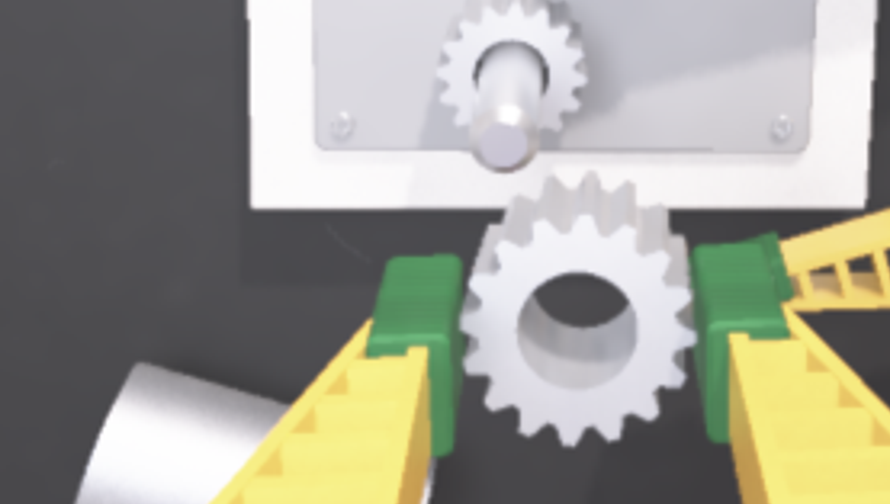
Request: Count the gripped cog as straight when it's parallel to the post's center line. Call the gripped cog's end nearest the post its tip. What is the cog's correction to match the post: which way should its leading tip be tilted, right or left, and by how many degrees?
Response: Left, 3 degrees
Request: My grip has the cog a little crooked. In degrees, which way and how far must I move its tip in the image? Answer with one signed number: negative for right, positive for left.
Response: 3°
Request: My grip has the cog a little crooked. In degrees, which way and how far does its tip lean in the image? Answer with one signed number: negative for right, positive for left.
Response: -3°
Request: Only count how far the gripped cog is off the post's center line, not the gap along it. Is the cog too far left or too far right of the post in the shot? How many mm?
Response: Right, 11.0 mm
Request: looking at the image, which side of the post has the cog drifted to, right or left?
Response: right
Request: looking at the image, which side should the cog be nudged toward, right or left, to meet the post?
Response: left
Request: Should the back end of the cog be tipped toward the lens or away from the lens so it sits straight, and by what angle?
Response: Away from the lens, 5°
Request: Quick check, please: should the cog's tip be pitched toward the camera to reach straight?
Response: Yes
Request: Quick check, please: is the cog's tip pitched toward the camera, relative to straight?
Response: No
